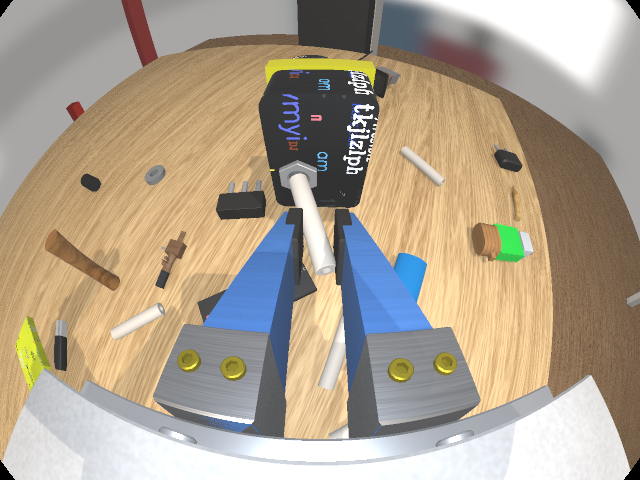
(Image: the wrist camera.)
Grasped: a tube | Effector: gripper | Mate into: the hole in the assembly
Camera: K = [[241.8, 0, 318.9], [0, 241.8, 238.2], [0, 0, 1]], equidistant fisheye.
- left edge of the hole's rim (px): (288, 178)
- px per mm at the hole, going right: 1.9
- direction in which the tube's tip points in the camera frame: [-0.27, -0.83, 0.49]
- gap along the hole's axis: 2 mm
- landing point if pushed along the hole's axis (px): (298, 177)
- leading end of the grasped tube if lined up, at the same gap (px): (298, 182)
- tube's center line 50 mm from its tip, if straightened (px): (289, 270)
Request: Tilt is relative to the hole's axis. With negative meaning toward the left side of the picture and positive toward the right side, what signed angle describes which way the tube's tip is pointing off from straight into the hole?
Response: -16.4°
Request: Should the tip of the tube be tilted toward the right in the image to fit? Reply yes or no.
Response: yes
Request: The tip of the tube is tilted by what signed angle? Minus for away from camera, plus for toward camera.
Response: -3.4°
